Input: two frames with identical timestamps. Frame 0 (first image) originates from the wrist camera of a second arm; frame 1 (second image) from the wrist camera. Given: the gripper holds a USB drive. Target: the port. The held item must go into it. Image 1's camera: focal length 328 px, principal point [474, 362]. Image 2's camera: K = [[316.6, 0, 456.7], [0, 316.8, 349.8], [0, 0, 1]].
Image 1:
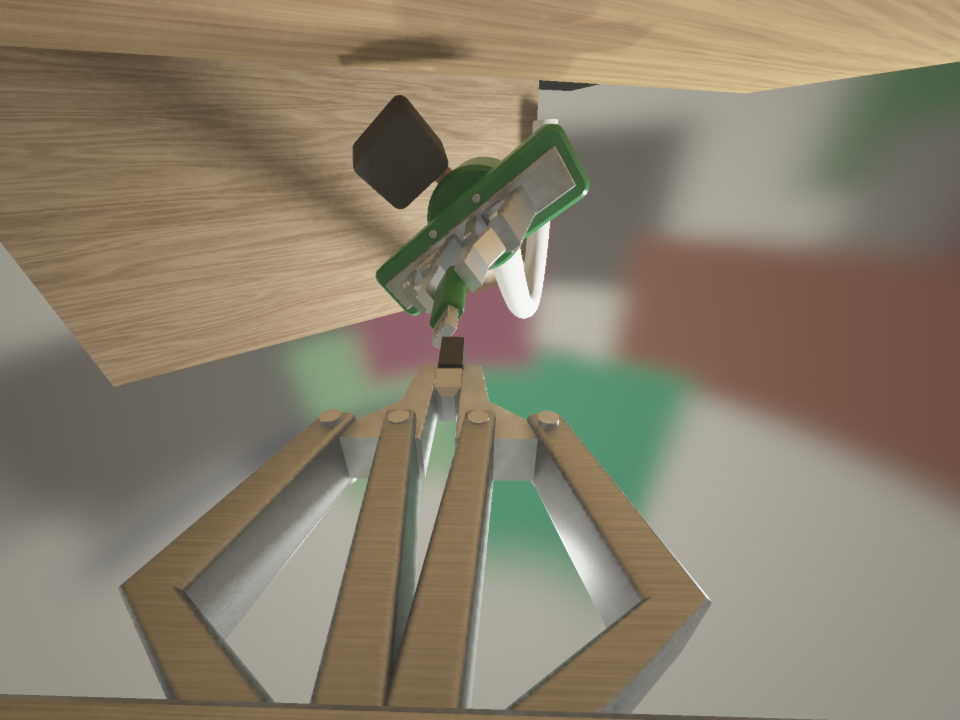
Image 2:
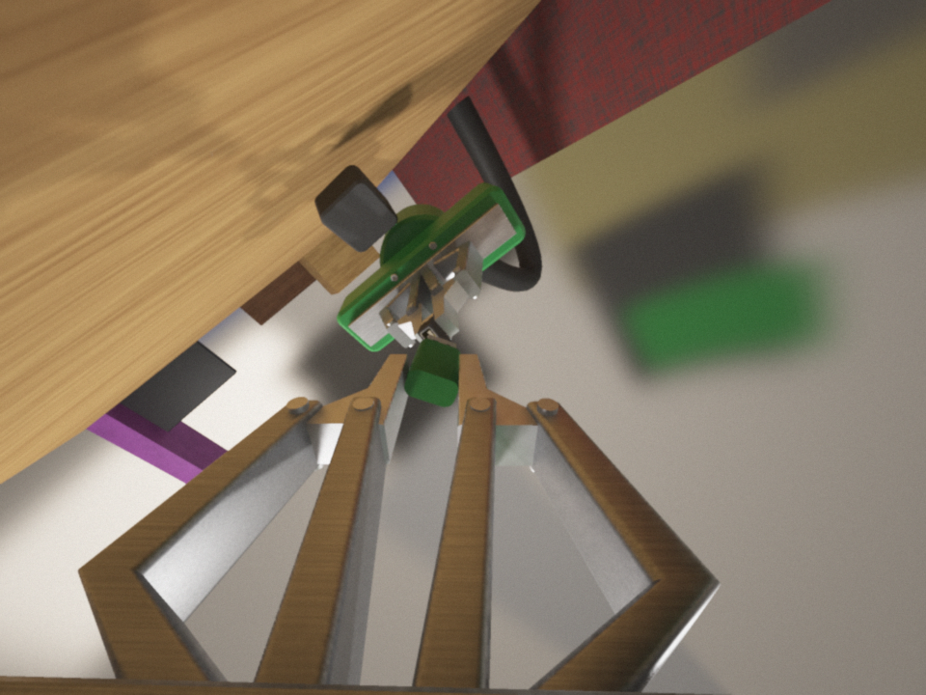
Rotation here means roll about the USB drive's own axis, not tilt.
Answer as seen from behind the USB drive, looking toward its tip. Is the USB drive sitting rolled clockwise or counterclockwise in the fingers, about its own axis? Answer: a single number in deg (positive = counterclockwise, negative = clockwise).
-20
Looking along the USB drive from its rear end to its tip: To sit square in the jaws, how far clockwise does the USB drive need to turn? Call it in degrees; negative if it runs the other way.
-20
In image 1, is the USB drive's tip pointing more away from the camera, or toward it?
Toward
